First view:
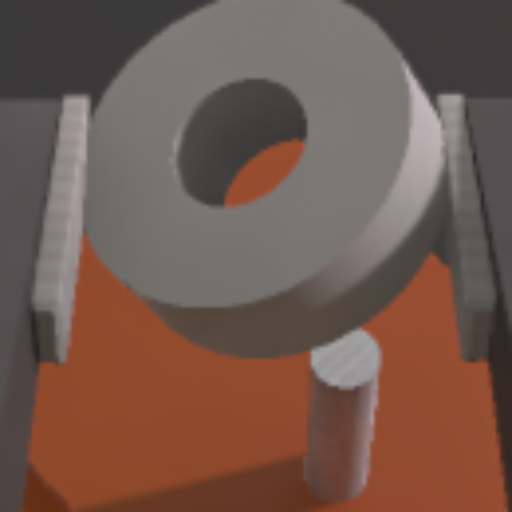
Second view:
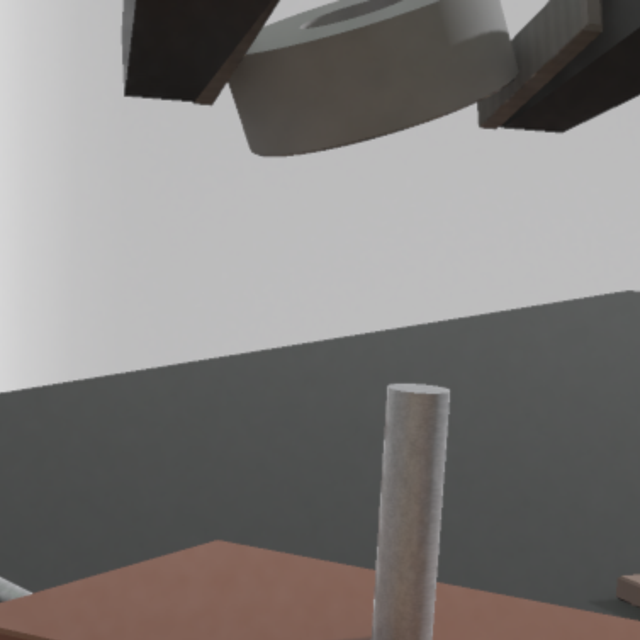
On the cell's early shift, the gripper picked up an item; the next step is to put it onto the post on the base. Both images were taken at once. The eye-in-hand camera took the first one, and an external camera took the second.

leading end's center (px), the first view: (287, 201)
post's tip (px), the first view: (345, 356)
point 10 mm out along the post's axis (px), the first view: (349, 307)
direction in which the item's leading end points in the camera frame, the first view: [0.38, 0.54, 0.75]
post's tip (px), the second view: (418, 388)
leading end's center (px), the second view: (384, 111)
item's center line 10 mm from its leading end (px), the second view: (356, 15)
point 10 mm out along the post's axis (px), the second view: (425, 297)
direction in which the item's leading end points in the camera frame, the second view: [0.26, 0.87, 0.42]
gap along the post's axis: 29.1 mm
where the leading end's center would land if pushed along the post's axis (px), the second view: (367, 387)
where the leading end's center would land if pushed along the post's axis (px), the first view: (284, 358)
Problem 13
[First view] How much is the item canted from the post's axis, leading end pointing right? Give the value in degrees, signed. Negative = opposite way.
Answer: 22
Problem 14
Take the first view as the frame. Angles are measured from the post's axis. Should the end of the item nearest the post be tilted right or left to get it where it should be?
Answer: left
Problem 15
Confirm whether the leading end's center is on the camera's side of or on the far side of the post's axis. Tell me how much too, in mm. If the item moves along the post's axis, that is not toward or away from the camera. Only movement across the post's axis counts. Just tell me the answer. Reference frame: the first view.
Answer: camera's side, 0.5 mm
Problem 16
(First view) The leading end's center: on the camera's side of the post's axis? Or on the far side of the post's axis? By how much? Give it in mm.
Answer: camera's side, 0.5 mm
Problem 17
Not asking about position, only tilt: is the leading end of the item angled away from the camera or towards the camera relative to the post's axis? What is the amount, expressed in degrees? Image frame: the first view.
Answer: away, 4 degrees
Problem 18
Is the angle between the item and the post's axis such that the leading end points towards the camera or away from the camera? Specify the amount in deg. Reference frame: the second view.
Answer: away, 10 degrees
